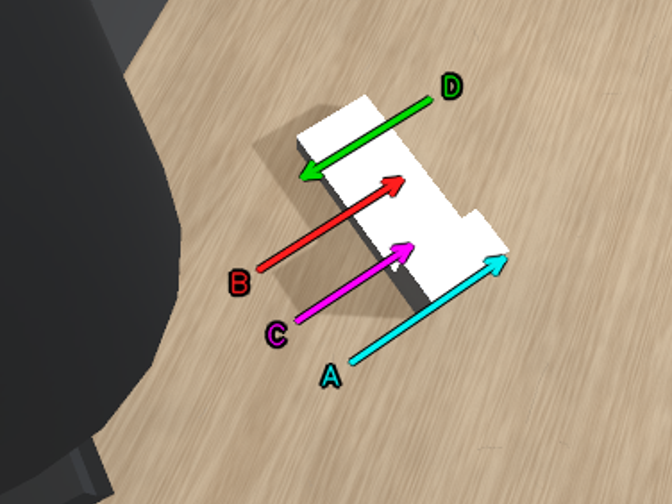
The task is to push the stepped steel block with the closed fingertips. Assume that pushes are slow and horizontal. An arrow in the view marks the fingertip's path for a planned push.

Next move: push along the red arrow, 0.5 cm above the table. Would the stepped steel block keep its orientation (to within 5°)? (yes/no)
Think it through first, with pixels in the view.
The push goes from [259, 269] to [400, 180].
In the view, it goes mostly right.
The center of mass is at [404, 216]. Projected to the push's height, it's at [402, 221].
The push's line passes above the center of mass.
Pushing right, above the center of mass, turns it clockwise.
Answer: no
